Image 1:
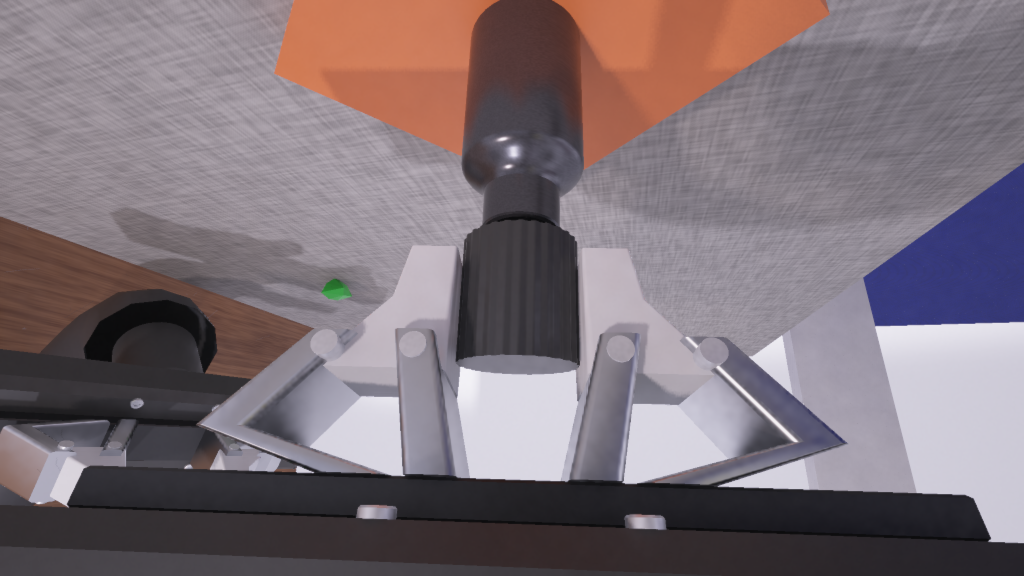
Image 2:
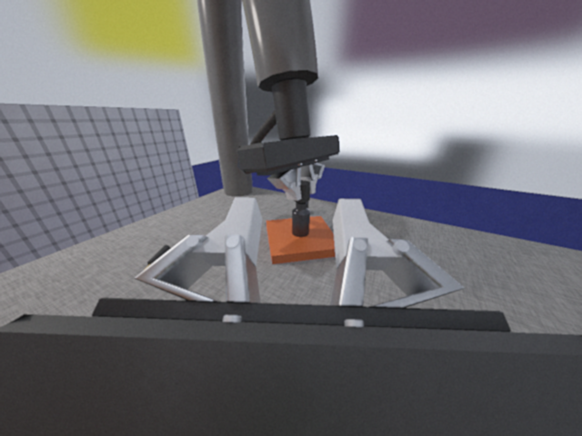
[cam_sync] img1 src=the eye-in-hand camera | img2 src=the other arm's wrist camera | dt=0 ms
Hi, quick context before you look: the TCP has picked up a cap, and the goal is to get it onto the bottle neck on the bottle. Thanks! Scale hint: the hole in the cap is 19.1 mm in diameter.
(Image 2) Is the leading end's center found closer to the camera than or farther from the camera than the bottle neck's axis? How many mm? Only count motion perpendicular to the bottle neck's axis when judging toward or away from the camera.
0.0 mm
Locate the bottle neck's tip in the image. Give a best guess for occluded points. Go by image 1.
x=520, y=231
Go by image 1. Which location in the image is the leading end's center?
x=520, y=246
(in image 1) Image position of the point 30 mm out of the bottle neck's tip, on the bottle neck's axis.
x=517, y=366
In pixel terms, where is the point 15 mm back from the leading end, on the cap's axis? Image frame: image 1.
x=518, y=311
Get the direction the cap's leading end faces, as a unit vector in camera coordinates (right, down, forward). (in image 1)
[0.03, -0.94, 0.33]
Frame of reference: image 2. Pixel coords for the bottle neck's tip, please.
x=301, y=201
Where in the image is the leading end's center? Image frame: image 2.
x=301, y=199
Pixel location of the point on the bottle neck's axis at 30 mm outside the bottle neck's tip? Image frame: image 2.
x=301, y=182
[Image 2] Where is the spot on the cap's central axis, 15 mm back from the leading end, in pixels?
x=301, y=190
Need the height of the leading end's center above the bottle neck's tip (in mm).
3.5
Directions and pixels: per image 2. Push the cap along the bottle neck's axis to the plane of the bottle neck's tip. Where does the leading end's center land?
x=301, y=201
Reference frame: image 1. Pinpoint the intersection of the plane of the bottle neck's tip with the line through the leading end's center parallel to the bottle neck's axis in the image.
x=520, y=231
